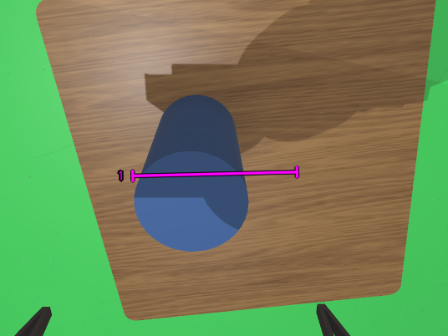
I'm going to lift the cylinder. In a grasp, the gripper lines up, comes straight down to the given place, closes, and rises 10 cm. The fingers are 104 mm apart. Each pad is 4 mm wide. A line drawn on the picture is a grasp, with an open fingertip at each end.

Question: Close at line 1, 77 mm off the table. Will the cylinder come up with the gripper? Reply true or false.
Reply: true
